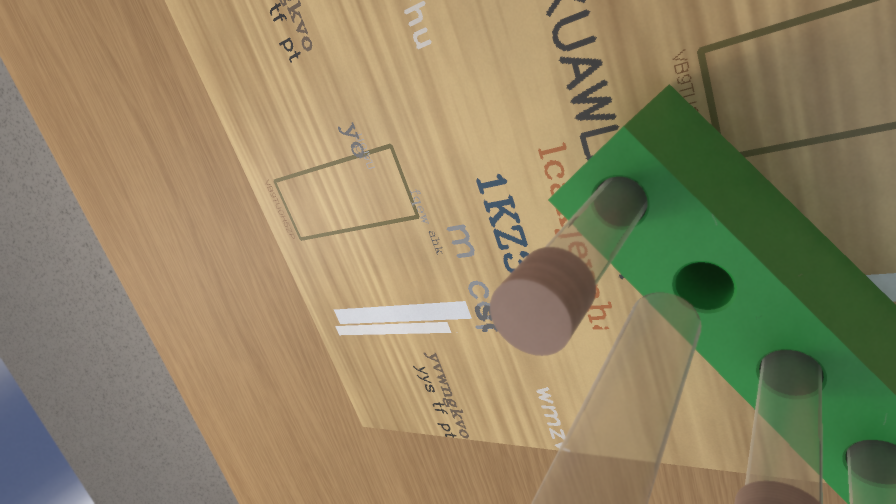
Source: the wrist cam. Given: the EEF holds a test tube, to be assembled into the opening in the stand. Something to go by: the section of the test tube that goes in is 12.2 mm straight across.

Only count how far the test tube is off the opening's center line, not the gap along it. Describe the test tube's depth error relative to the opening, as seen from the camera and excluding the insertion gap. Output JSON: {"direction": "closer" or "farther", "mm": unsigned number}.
{"direction": "closer", "mm": 11}
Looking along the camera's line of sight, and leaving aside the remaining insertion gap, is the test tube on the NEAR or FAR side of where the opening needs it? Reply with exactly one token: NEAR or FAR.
NEAR
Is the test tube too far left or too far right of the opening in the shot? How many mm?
Left, 5 mm
